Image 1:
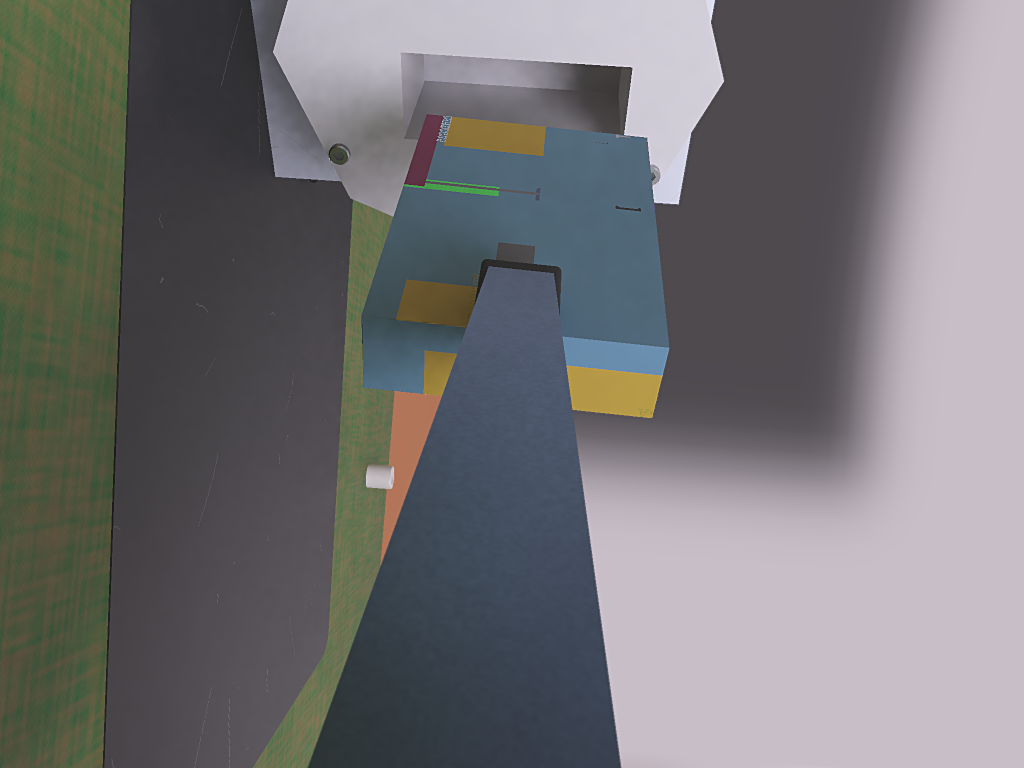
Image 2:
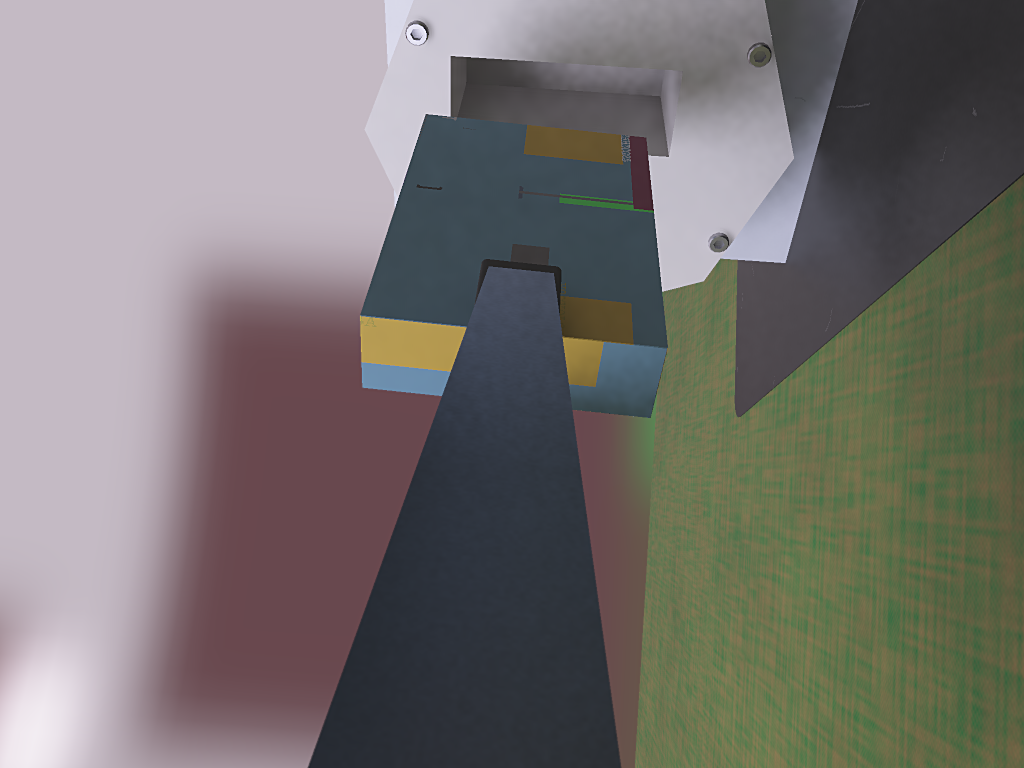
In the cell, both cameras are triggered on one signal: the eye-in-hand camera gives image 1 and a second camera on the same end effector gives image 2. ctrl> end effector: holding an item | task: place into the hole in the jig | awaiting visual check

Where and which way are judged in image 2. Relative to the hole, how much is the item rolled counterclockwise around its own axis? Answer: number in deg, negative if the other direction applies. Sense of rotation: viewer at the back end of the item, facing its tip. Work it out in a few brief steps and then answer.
Across its tip, its midline runs from [425, 145] to [640, 168]
Matched to the hole, that would run from [425, 149] to [641, 164]
So it's rolled about 2° clockwise
So: -2
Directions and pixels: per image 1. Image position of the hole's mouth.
[514, 104]
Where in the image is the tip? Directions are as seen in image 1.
[533, 157]
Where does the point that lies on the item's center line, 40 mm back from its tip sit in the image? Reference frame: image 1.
[524, 242]
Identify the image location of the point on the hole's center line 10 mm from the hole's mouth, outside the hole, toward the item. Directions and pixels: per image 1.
[511, 120]
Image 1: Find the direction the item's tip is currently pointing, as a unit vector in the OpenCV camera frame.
[0.07, -0.65, 0.76]
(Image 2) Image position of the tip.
[532, 157]
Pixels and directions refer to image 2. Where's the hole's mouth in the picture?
[562, 107]
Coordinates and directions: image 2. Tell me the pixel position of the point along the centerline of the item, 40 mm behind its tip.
[523, 242]
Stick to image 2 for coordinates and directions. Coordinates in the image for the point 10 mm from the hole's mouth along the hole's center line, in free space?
[562, 123]
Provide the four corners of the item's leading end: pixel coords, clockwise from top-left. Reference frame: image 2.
[425, 113], [646, 137], [634, 198], [424, 176]
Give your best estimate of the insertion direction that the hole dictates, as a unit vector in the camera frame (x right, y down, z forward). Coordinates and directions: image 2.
[0.07, -0.65, 0.76]
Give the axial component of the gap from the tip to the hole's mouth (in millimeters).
30.4 mm
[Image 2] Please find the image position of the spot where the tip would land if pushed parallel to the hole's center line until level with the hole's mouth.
[538, 106]
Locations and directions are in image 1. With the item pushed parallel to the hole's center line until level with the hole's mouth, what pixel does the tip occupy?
[539, 106]
